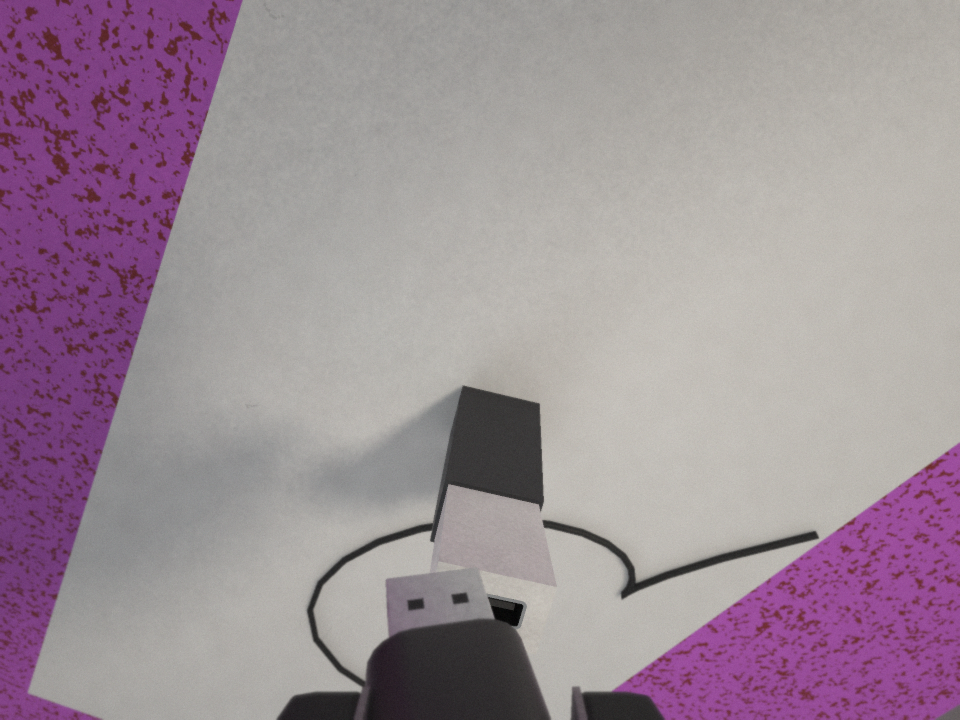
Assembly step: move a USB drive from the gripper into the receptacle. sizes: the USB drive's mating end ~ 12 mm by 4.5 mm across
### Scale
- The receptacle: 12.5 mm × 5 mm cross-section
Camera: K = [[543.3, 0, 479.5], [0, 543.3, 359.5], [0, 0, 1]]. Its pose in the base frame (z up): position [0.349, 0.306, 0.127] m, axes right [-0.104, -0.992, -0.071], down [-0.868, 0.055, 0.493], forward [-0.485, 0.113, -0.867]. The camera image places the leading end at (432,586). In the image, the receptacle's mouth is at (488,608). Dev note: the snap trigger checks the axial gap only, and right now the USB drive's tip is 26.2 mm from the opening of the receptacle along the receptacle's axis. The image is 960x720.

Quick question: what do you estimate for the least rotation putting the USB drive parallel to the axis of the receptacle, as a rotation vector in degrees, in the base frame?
[-11, 3, 4]

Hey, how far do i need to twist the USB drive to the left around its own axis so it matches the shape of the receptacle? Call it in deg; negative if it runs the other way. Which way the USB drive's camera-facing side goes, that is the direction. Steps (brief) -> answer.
Across its leading end, its midline runs from (385,592) to (478,580)
Matched to the receptacle, that would run from (386,582) to (476,590)
So it's rolled about 14° to the left
Answer: -14

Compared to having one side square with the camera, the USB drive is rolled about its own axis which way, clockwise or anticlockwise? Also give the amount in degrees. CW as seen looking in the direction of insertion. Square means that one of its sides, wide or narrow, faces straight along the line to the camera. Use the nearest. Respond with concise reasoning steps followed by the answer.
Across its leading end, its midline runs from (385,592) to (478,580)
Square to the camera, that would run from (386,598) to (477,575)
So it's rolled about 8° clockwise
Answer: clockwise, 8°

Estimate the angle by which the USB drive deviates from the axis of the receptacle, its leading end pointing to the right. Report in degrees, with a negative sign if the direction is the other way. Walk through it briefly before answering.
Leading end at (432,586)
10 mm back along its center line: (443,644)
If it were straight, that would be at (425,642)
The difference has a component of 18.1 px to the right
At about 8.93 px/mm, that's 18.1 / 8.93 = 2.0 mm
Its tail end leans asin(2.0 / 10) = 12° that way, so its leading end points to the left
Answer: -12

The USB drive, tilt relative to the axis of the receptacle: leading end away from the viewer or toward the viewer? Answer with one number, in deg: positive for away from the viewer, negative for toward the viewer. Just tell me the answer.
-2

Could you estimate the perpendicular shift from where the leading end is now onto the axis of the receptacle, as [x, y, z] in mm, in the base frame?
[-22.9, -5.8, 6.2]

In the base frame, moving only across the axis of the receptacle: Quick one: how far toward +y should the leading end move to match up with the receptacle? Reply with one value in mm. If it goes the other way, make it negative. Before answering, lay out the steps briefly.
Move to the right ≈ 8.6 mm, along [-0.14, -0.99, -0.06]
Move away from the viewer ≈ 22.8 mm, along [-0.95, 0.12, 0.30]
y: 8.6 × -0.99 + 22.8 × 0.12 = -5.8 mm
Answer: -5.8

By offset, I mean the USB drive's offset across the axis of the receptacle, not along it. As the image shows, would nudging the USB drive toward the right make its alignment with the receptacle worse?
No

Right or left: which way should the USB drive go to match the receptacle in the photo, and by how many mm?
Right, 8.6 mm

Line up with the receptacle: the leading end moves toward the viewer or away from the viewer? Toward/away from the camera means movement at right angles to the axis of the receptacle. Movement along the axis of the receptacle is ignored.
away

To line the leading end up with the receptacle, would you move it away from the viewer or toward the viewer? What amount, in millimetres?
away, 22.8 mm
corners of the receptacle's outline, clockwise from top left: (458,590), (524,604), (517,627), (452,613)
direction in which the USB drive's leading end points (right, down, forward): [-0.20, -0.25, 0.95]
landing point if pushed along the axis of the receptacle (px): (445,494)
